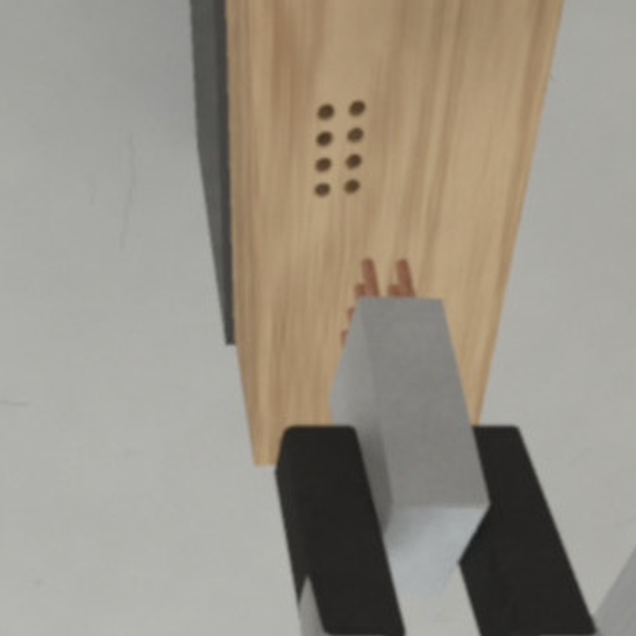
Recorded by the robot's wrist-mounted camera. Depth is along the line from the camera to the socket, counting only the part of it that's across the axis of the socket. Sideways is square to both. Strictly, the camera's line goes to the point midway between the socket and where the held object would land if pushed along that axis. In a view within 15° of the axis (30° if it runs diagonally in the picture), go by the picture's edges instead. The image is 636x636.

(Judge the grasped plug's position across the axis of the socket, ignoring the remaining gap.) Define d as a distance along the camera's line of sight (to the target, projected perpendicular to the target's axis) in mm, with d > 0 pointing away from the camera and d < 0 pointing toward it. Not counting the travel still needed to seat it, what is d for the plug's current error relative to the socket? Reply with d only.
3.1

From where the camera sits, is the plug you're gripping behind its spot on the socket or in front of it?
Behind

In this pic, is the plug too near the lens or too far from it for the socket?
Too far

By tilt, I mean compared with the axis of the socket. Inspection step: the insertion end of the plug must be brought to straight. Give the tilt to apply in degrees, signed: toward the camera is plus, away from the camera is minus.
-4°

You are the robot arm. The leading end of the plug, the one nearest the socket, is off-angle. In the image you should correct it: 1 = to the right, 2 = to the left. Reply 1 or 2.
2

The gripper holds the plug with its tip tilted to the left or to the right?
The tip is tilted to the right.

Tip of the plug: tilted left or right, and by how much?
Right by 4°

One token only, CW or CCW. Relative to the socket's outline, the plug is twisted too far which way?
CW

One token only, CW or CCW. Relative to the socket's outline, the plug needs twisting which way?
CCW

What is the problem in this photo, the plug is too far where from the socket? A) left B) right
A
